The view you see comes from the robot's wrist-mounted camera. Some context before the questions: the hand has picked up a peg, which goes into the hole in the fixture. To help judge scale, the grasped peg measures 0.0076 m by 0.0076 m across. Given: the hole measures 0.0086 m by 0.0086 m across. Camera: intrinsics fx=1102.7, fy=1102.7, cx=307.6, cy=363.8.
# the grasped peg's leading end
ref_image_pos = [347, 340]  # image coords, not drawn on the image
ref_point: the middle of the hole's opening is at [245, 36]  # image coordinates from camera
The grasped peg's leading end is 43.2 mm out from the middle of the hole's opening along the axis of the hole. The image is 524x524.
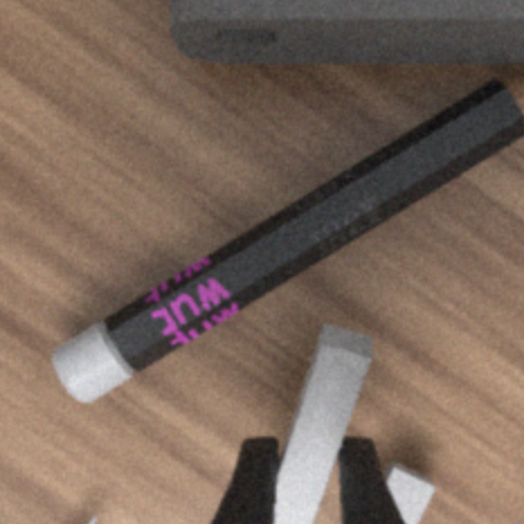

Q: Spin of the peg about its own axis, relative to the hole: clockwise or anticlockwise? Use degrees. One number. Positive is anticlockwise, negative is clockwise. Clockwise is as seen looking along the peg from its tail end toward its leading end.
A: 0

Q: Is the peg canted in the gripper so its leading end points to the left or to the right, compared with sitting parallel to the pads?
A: right

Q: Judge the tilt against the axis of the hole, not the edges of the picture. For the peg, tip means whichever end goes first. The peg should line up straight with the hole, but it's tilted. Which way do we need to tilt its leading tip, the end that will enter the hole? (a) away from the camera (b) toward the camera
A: a

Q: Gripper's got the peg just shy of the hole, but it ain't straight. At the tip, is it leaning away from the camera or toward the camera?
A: Toward
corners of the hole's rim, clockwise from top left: [212, 29], [274, 29], [276, 43], [217, 43]
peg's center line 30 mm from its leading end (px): [290, 505]
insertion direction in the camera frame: [0.00, -1.00, -0.07]
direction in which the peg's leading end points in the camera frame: [0.28, -0.86, -0.43]
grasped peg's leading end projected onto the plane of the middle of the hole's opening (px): [348, 38]
